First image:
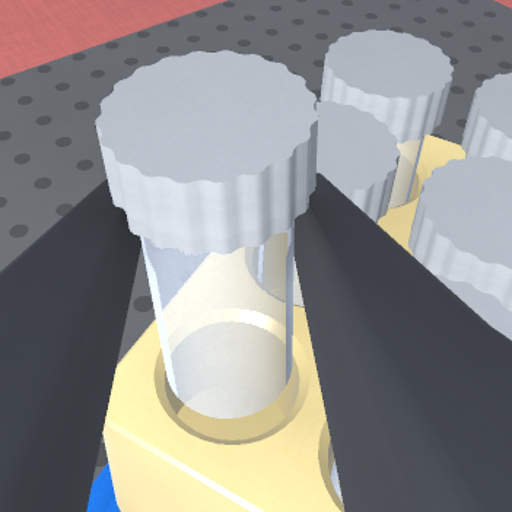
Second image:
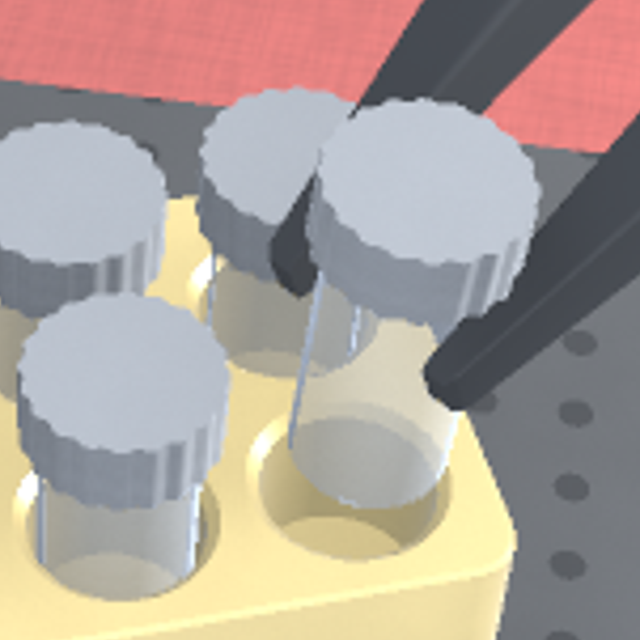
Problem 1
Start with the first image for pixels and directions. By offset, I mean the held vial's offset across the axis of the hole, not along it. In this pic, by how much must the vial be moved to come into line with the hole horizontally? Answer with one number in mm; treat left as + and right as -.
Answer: -0.6 mm

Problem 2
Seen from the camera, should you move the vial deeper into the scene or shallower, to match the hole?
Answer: Deeper

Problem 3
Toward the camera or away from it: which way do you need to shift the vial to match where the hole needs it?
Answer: Away

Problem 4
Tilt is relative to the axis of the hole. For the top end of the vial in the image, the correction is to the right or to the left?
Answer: right

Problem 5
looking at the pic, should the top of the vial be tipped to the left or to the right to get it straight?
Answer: right

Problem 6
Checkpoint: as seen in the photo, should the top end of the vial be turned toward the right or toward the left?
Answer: right
